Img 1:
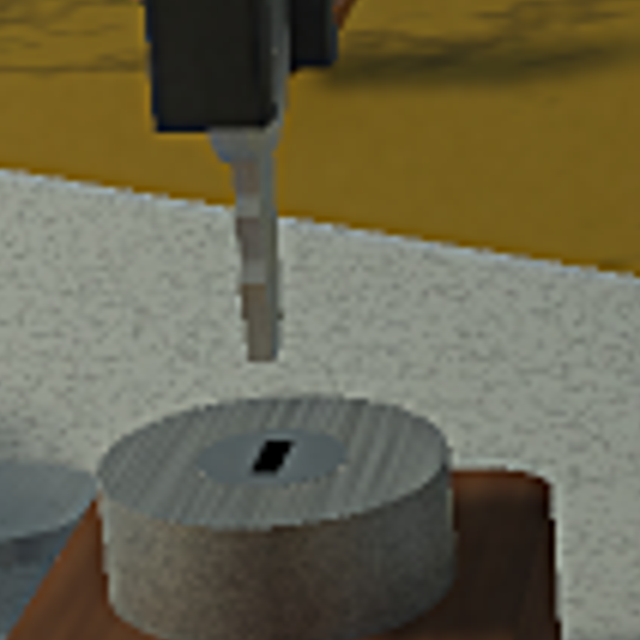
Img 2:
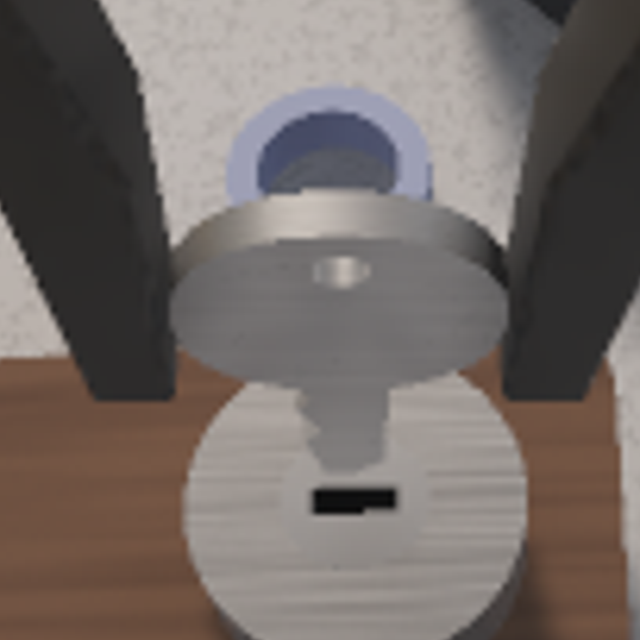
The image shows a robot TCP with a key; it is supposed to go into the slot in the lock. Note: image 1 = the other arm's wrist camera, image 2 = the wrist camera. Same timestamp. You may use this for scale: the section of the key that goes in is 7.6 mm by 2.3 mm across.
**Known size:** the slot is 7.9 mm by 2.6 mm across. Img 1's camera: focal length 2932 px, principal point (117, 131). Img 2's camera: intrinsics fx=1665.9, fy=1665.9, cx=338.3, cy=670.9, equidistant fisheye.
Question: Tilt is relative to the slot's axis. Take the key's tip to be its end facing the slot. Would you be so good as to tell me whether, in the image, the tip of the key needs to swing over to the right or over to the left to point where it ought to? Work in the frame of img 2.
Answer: It needs to swing 5.0° over to the right.
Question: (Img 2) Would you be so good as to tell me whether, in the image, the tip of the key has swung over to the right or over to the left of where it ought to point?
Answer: It has swung 5.0° over to the left.
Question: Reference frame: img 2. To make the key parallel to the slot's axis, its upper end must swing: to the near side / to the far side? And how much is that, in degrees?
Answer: far side, 1.4°
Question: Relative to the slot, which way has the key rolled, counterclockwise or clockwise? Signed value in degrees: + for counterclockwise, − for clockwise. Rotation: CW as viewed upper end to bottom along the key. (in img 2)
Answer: 0.0
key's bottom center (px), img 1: (263, 359)
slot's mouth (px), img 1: (271, 457)
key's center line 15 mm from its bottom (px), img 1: (253, 193)
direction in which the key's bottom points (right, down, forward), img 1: [0.07, 0.98, 0.17]
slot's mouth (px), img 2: (354, 500)
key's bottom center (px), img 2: (338, 461)
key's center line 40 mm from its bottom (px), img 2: (338, 224)
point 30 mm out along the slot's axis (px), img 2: (321, 354)
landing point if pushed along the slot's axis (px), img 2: (348, 501)
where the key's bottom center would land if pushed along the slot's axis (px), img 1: (272, 460)
